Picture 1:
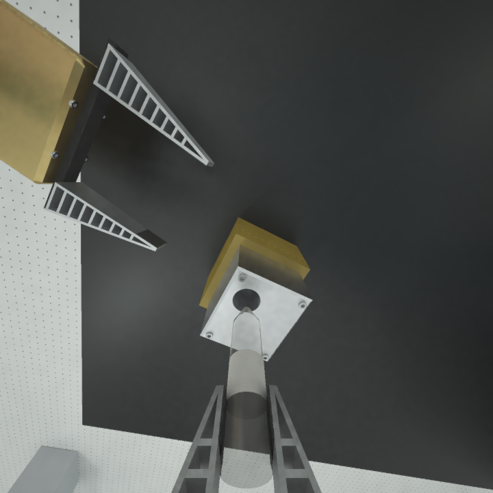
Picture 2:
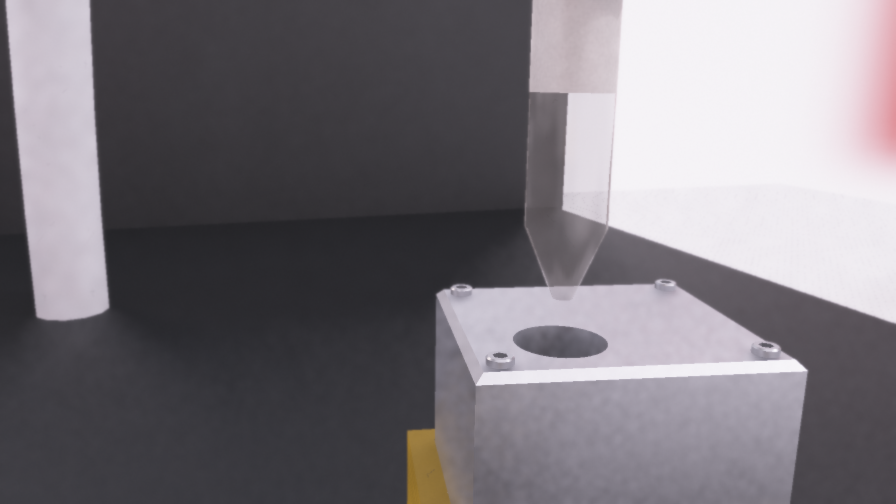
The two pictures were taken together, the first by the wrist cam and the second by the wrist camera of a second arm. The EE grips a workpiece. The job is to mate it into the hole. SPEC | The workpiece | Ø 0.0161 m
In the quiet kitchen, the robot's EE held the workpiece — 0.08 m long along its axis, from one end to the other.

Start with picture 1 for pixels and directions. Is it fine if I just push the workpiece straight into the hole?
Yes. It's lined up and straight, so slide it straight in.
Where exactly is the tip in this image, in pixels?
(246, 309)
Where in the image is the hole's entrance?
(246, 300)
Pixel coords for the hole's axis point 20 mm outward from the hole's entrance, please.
(246, 320)
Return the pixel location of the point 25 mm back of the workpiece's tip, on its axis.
(246, 338)
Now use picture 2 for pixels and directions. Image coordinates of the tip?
(562, 297)
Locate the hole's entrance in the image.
(560, 340)
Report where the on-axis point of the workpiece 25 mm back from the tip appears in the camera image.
(568, 172)
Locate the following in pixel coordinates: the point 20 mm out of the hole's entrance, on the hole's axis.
(565, 244)
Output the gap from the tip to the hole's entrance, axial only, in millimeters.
9
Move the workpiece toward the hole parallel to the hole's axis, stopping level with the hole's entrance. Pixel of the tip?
(560, 340)
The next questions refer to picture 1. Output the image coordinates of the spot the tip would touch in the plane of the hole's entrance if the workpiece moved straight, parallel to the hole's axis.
(246, 300)
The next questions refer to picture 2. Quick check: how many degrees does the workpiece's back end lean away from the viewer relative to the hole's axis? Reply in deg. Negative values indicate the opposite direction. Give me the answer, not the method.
0
